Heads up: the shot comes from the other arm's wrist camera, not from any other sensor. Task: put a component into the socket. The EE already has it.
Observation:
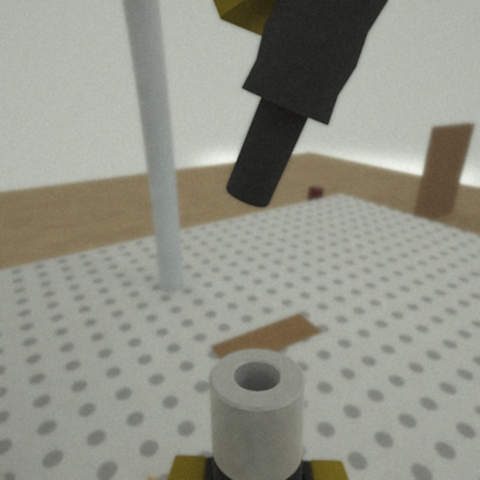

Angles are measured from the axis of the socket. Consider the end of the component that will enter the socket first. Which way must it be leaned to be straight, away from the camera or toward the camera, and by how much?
Toward the camera, 8.3°

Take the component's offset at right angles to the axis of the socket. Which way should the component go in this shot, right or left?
It should go right.

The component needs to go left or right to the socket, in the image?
Right

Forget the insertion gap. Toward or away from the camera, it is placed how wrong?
Too far away from the camera

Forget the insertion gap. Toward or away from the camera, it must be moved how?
Toward the camera

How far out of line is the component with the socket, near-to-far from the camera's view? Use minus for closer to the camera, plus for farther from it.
+0.7 mm

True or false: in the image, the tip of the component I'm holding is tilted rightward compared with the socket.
False

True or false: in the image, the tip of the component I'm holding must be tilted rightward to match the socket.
True
